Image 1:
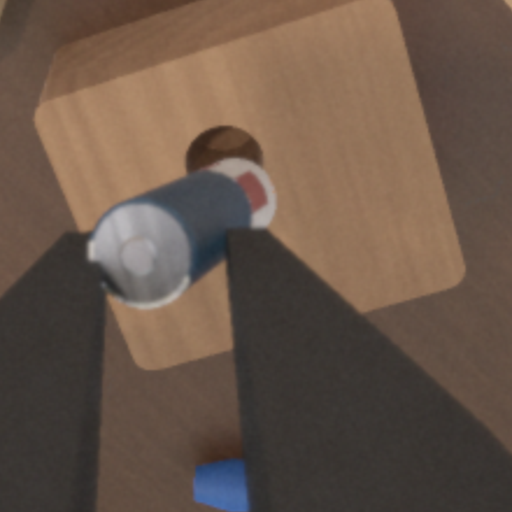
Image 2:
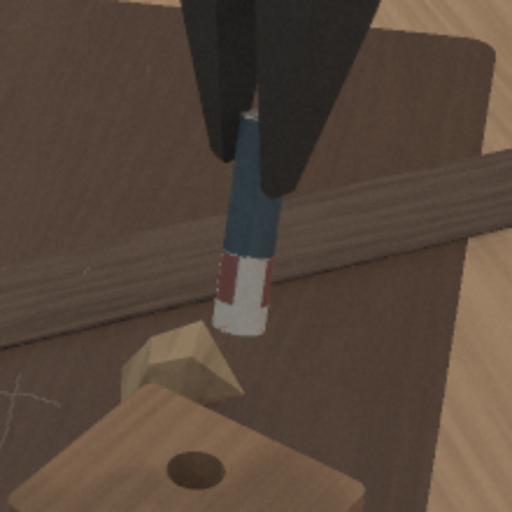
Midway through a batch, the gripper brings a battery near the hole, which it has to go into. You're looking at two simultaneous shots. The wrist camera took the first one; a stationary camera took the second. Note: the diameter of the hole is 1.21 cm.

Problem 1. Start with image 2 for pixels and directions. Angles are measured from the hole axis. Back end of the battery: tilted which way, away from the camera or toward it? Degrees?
Away from the camera, 21°
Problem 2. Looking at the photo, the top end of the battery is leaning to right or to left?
right
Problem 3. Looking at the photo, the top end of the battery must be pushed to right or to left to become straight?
left
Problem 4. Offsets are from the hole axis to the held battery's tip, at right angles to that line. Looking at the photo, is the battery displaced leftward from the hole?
No
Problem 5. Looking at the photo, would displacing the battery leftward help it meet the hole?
Yes
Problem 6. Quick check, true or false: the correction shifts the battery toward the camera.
True
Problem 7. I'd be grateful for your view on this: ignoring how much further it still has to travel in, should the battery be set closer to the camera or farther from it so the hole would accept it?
closer
